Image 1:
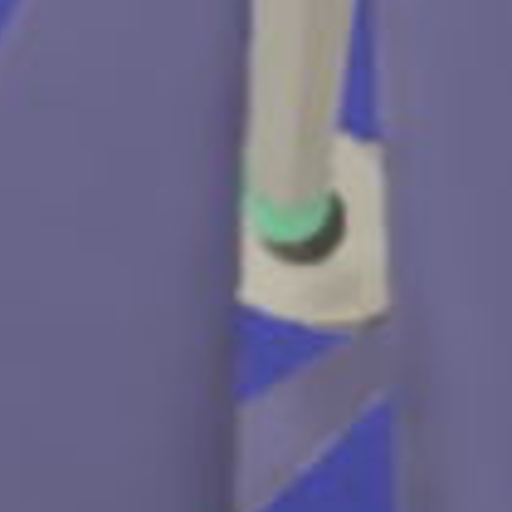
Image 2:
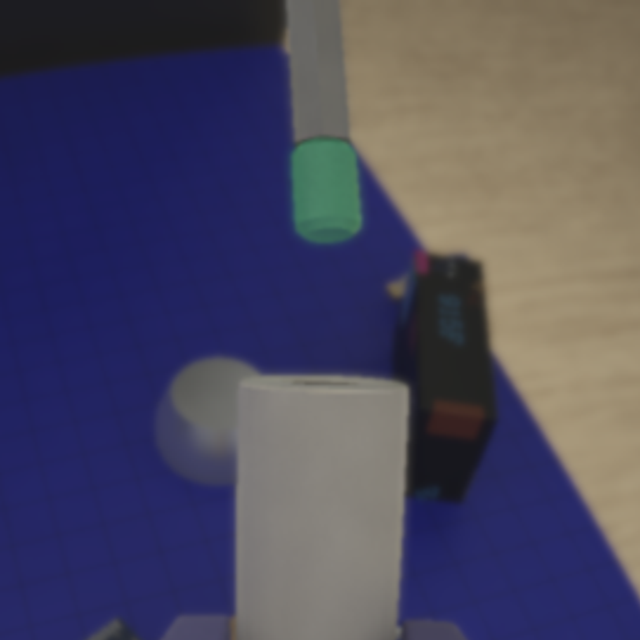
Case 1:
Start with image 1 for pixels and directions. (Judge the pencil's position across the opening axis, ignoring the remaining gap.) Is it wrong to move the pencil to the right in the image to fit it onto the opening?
Yes

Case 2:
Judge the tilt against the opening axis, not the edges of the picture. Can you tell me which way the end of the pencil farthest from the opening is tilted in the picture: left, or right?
Right

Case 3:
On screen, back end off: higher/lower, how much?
Higher, 12°

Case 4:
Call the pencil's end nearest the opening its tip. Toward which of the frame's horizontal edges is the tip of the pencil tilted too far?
Toward the bottom edge
